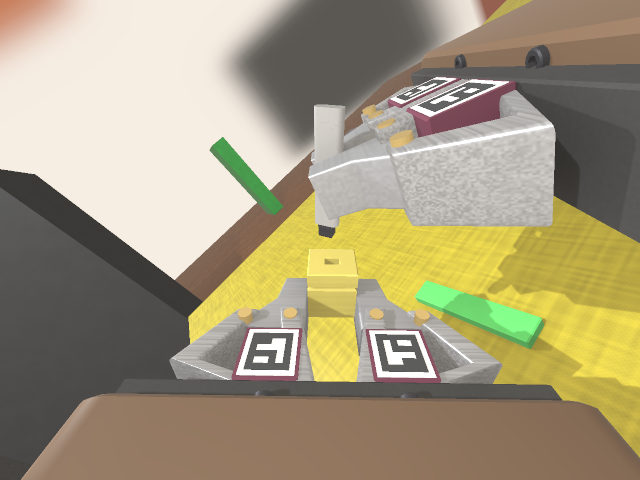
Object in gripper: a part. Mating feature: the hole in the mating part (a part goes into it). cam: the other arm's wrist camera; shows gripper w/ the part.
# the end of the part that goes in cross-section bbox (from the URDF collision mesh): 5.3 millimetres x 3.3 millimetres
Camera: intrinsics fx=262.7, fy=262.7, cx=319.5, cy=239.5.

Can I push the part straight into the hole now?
No. Swing the part's tail end 2.7° away from the viewer, pivoting on its leading end. Twist it 21.4° anticlockwise, as seen from its tail end. Shift the part 2.2 mm to the right. Then guide it straight in.
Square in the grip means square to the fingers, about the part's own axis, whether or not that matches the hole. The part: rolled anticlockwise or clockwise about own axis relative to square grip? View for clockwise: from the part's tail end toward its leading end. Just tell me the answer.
clockwise
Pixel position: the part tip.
(326, 234)
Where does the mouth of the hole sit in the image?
(332, 261)
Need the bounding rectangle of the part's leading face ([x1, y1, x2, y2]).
[319, 231, 334, 238]
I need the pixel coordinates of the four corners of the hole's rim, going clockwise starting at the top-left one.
(324, 258), (339, 258), (339, 264), (324, 263)
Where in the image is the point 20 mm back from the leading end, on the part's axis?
(327, 182)
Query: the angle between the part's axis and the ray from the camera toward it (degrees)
55.1°
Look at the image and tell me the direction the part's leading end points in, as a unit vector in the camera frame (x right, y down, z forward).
[0.00, 0.81, 0.59]
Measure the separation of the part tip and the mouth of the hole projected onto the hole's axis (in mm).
11.5 mm
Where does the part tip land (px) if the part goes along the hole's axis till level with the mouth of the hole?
(326, 260)
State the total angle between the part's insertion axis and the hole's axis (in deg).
2.7°
